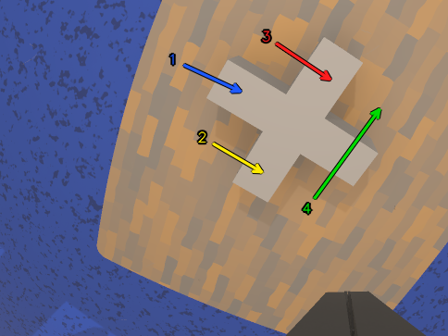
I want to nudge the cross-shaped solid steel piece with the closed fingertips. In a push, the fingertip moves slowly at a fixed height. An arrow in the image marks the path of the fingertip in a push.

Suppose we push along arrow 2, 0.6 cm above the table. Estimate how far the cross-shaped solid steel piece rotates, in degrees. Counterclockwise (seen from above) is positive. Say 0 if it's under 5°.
29

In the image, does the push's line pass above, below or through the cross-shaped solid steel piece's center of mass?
Below it

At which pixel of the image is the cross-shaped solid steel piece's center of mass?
[294, 118]

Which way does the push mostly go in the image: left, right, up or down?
right
